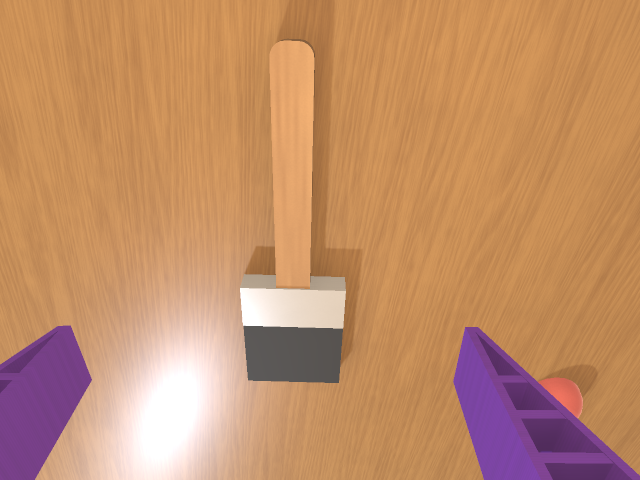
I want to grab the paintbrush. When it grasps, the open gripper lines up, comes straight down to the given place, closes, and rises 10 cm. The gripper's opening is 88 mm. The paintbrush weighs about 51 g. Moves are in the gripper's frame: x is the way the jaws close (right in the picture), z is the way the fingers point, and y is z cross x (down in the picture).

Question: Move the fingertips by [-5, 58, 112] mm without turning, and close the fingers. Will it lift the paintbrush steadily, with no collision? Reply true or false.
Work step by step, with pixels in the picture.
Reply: Open fingertips: [209, 281] and [372, 281]
Their height above the table: 8 mm
Way in: clear.
The fingers overlap it by 5 mm from their tips.
Width at the pads: 56 mm
Once gripped, the pads press on it head-on.
Weight: about 51 g
Center of mass: [293, 281], 1 mm horizontally from the middle of where it's gripped
The pads can hold that.
Answer: true

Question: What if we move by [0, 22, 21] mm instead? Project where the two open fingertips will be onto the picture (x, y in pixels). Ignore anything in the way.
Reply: [138, 358] and [427, 359]

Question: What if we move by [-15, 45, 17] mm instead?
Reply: [102, 416] and [373, 418]

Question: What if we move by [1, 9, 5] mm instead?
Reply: [107, 363] and [451, 365]

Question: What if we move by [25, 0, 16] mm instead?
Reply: [206, 311] and [538, 312]

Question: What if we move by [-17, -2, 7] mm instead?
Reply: [24, 328] and [381, 329]

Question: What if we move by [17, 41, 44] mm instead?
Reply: [217, 349] and [451, 350]

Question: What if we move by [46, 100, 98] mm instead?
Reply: [305, 357] and [463, 358]

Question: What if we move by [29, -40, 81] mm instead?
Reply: [246, 107] and [493, 106]
